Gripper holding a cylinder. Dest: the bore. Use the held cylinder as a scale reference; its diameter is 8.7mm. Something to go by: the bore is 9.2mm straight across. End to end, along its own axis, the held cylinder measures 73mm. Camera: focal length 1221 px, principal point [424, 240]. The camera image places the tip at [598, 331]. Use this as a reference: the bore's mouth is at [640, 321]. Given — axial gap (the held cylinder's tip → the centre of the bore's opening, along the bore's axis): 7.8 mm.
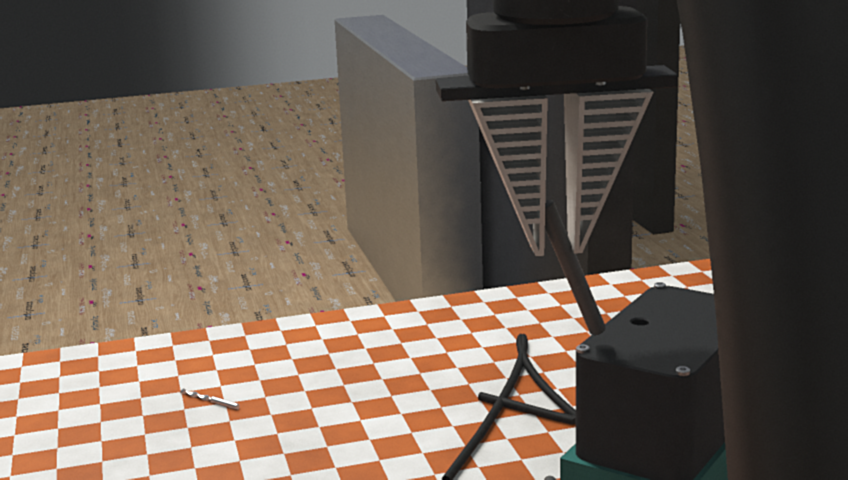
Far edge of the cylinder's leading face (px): [598, 327]
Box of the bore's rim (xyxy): [631, 317, 649, 324]
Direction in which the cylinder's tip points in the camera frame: [0.40, 0.85, 0.36]
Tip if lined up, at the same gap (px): [640, 307]
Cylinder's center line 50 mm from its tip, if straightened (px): [599, 235]
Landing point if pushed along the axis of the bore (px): [598, 345]

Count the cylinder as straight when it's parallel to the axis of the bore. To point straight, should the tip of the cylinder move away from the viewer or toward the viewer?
toward

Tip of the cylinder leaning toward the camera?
No

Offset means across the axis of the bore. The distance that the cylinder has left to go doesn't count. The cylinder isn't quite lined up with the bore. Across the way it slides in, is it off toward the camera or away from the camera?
toward

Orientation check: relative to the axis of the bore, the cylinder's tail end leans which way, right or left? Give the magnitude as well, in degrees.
Left, 20.3°

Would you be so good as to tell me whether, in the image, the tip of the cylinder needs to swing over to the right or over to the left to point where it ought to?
It needs to swing 20.3° over to the left.
